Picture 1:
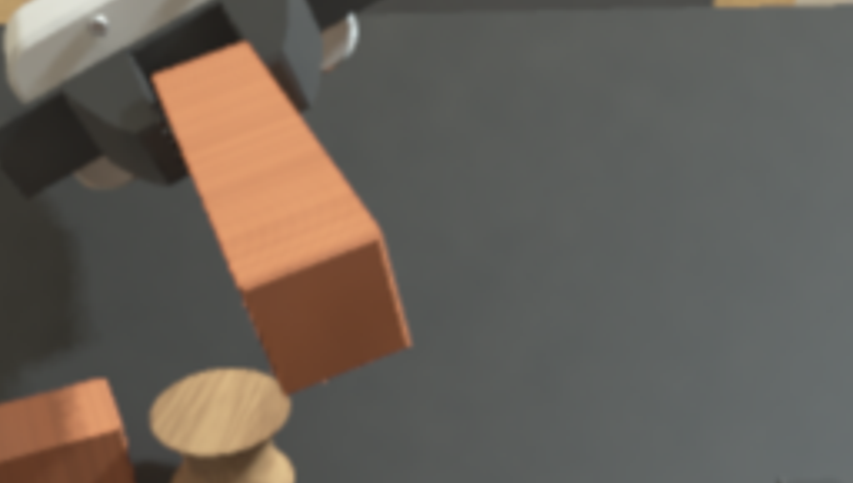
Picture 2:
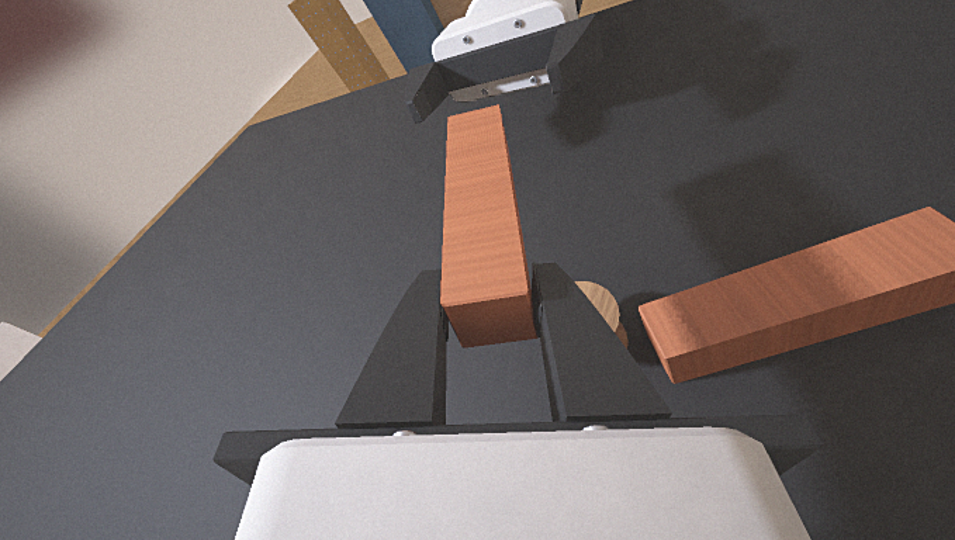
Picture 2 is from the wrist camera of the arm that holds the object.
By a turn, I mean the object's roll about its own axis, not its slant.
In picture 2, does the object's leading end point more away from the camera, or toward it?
Away
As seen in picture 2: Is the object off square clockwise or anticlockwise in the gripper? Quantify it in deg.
9° anticlockwise
